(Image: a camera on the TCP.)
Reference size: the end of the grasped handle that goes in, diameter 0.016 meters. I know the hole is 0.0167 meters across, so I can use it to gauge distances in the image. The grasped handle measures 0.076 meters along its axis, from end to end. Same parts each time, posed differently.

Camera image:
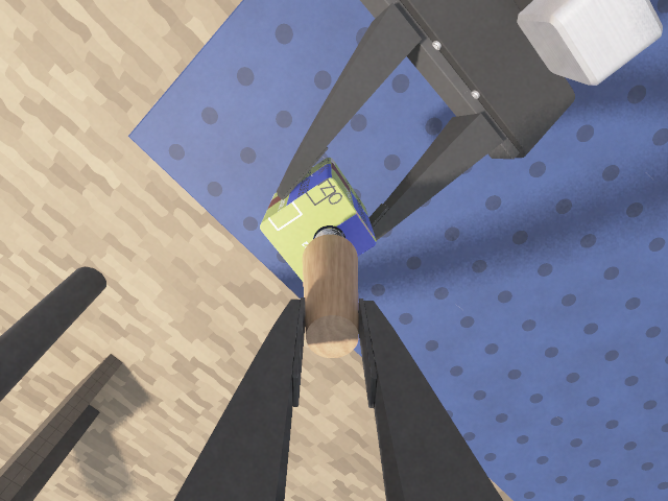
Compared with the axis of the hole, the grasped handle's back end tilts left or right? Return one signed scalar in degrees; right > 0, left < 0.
0

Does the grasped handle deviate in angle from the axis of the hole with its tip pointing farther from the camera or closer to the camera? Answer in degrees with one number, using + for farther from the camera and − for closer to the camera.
0

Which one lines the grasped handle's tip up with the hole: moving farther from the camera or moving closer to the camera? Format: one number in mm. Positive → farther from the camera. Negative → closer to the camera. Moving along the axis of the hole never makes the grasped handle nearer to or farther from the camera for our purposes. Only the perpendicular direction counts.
0.0

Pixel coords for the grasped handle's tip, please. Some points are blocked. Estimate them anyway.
(329, 242)

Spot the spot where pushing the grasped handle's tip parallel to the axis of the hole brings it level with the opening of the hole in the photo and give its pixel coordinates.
(329, 240)

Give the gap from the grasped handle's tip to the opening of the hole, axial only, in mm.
1.6

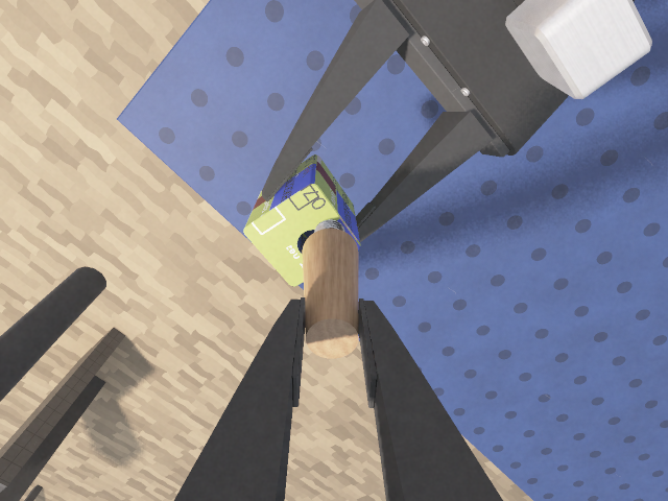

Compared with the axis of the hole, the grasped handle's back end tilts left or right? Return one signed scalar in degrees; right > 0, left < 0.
0

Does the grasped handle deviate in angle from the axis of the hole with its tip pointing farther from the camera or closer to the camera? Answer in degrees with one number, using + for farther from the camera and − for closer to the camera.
0

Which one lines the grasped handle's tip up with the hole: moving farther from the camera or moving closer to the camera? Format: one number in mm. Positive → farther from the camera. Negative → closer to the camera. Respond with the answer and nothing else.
6.8

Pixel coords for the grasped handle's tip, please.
(329, 233)

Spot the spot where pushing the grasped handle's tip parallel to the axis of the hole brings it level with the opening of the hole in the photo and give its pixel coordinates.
(329, 232)

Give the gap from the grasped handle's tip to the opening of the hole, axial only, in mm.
0.2

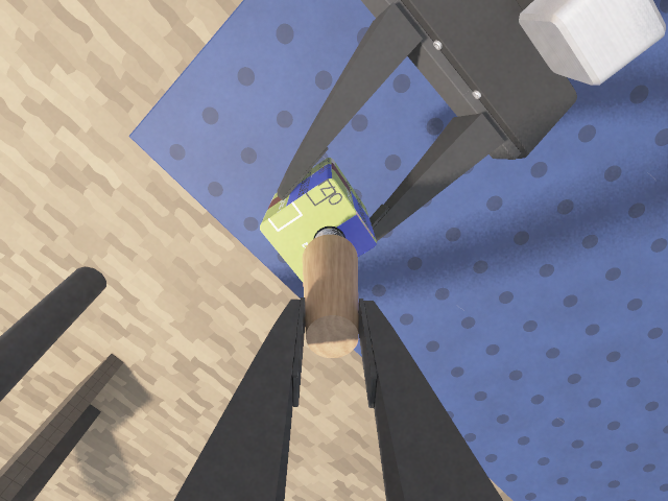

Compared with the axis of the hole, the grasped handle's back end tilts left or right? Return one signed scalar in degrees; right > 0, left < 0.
0

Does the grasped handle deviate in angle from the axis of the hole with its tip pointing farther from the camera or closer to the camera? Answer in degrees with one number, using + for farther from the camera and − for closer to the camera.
0

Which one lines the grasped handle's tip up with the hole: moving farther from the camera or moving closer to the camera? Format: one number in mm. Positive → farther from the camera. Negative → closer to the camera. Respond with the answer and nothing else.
0.0

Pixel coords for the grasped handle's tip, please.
(329, 242)

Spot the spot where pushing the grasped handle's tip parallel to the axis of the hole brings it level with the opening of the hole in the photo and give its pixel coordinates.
(329, 241)

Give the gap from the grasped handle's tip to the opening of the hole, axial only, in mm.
0.7
